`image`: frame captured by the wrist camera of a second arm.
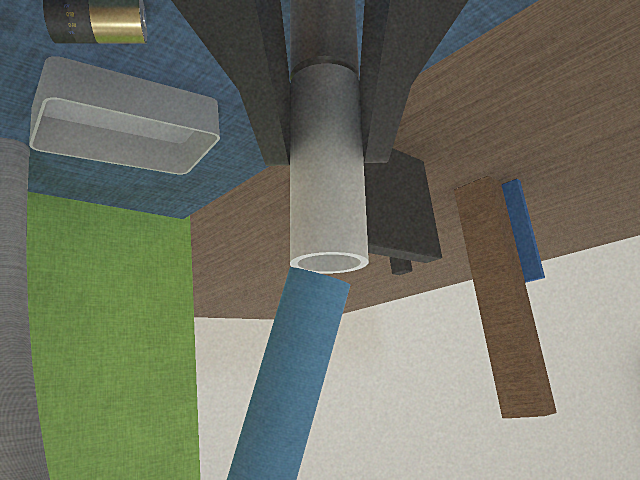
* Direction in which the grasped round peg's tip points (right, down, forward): [0.28, -0.95, 0.15]
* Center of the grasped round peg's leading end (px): [319, 276]
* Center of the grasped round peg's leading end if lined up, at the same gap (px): [330, 304]
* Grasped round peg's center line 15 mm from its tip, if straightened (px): [321, 381]
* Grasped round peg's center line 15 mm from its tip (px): [291, 376]
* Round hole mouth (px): [329, 263]

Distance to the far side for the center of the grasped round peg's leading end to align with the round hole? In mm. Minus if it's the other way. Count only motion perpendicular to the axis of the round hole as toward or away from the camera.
22.0

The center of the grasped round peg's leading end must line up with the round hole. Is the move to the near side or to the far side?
Far side

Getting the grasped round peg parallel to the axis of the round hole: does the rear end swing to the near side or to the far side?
Near side

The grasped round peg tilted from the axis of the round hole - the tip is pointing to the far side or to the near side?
Near side
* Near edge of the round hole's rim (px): [329, 254]
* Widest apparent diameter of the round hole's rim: 63 px
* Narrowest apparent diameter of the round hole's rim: 17 px
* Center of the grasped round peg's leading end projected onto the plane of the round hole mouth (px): [319, 225]
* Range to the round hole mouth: 9.8 cm

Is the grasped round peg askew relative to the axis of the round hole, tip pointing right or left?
Right

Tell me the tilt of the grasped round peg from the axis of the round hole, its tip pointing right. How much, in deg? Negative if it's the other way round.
17

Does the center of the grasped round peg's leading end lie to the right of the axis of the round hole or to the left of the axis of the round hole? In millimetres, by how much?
1.6 mm left

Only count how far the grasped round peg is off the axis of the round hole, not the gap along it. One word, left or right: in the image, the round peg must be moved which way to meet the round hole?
right
